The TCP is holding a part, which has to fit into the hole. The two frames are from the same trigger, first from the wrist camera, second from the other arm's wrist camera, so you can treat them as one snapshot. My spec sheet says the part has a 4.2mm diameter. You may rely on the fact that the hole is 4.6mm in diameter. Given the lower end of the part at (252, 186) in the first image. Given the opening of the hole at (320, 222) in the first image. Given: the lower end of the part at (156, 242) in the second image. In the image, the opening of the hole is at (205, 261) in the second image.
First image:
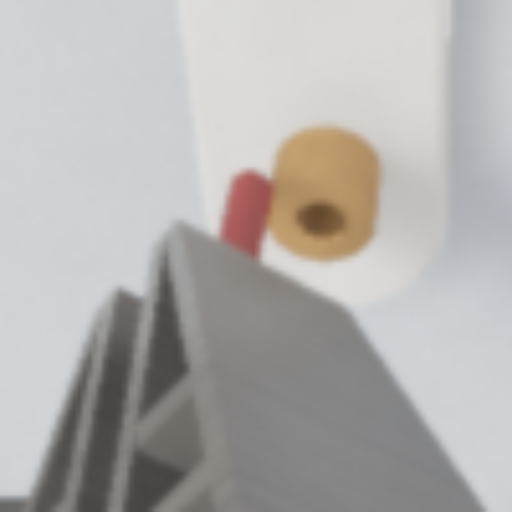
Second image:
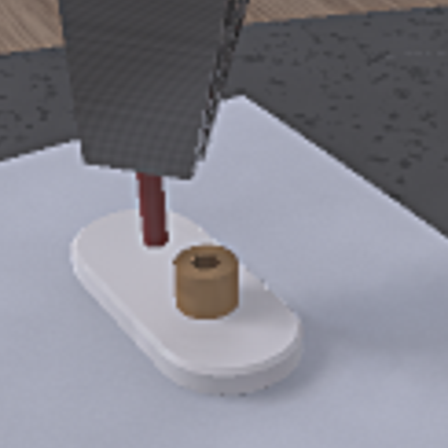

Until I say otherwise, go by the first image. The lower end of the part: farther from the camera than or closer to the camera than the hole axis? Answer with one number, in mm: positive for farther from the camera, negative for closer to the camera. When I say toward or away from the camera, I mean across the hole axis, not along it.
-5
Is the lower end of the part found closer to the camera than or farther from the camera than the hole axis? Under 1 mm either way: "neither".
closer
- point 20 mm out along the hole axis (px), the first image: (301, 381)
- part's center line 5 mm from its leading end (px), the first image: (244, 221)
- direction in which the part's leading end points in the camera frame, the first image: [0.18, -0.63, 0.75]
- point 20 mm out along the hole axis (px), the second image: (202, 150)
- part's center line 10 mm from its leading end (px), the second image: (150, 188)
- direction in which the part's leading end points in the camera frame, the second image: [0.01, 0.80, 0.60]
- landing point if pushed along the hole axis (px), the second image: (156, 254)
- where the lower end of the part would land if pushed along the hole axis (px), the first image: (254, 170)
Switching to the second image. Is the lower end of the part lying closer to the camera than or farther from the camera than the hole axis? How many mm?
farther, 3 mm
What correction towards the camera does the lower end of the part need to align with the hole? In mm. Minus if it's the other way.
3
